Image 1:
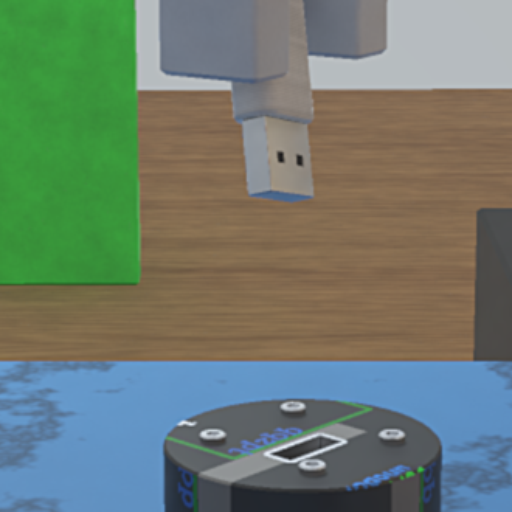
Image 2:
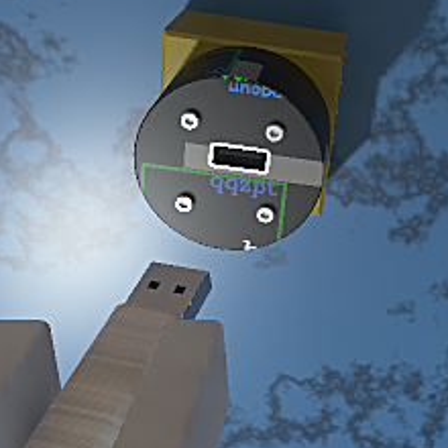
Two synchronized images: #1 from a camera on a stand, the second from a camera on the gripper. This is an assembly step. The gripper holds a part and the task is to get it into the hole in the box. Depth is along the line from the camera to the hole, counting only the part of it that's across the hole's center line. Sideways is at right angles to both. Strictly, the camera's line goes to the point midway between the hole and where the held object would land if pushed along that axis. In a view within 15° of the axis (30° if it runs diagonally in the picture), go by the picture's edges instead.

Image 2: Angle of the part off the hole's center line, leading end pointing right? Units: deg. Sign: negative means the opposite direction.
7
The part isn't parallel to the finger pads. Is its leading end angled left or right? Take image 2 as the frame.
Right
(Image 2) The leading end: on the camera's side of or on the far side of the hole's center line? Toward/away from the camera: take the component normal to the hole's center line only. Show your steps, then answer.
Image 2: leading end at (182, 273), hole at (239, 158)
Image 1: leading end at (281, 197), hole at (305, 448)
Let g be the gap along the axis, d the offset away from image 2's camera, and s the offset to the right in image 2
s ≈ -1.7 mm
In image 2 it looks 24.5 mm out along the axis: 0.42 g + 0.91 d + 0.01 s = 24.5
In image 1 it looks 38.6 mm out along the axis: 0.94 g + 0.28 d - 0.18 s = 38.6
Solving: g = 37.9 mm, d = 9.4 mm
So: Far side
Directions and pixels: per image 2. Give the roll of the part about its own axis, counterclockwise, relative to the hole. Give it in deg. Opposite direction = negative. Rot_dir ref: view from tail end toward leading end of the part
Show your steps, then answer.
Across its leading end, its midline runs from (153, 268) to (211, 278)
Matched to the hole, that would run from (153, 265) to (211, 282)
So it's rolled about 9° counterclockwise
So: 9
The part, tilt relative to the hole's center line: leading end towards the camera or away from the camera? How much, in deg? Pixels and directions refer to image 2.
21 deg towards
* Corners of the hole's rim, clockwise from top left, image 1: (267, 454), (320, 435), (342, 441), (290, 461)
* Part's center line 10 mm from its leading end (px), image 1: (275, 134)
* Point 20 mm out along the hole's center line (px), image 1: (305, 323)
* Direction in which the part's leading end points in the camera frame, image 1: [0.09, 0.99, -0.14]
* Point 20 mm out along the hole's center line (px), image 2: (224, 195)
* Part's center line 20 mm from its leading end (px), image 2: (132, 355)
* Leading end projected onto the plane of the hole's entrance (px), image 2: (218, 190)
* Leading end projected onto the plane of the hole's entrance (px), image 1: (281, 429)
